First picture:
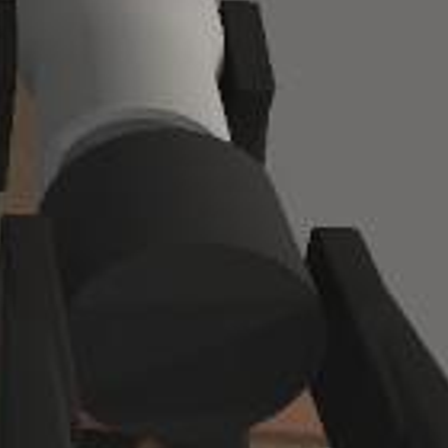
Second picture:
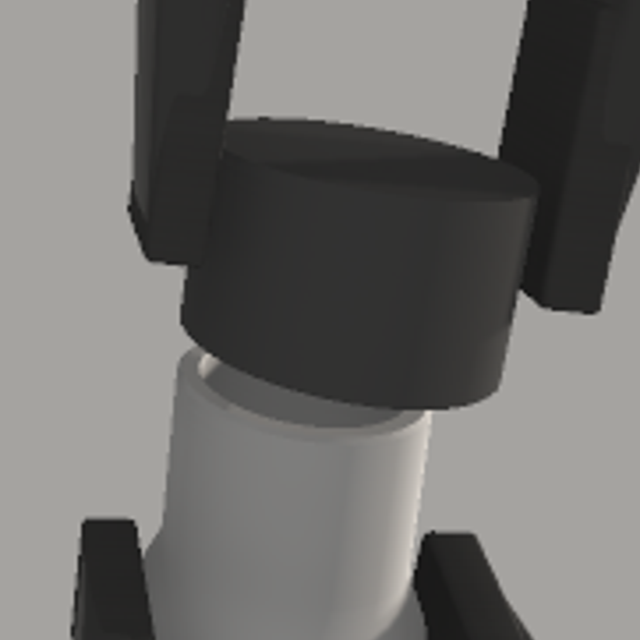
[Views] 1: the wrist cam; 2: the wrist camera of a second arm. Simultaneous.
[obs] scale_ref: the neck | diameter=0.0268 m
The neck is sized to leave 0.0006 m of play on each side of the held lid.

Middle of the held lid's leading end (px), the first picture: (156, 224)
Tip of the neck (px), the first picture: (137, 180)
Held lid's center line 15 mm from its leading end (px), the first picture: (179, 310)
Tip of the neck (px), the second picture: (302, 379)
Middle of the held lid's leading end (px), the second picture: (334, 345)
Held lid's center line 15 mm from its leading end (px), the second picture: (358, 209)
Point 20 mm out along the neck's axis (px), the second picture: (323, 204)
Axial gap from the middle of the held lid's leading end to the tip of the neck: 5.4 mm
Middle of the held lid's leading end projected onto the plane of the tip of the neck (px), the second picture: (329, 391)
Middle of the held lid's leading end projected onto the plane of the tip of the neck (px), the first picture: (151, 195)
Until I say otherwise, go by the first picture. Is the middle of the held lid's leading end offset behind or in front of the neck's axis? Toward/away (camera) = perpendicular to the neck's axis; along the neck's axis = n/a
Behind
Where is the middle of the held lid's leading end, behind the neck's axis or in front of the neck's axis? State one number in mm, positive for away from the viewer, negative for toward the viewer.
3.0
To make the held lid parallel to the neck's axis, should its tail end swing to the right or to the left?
Left
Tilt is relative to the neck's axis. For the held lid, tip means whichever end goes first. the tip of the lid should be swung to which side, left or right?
right
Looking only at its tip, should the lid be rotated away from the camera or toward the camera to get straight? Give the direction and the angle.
Toward the camera, 1.9°
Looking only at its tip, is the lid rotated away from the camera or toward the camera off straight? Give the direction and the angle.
Away from the camera, 1.9°
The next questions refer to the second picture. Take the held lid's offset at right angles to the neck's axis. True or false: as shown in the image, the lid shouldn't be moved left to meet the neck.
False
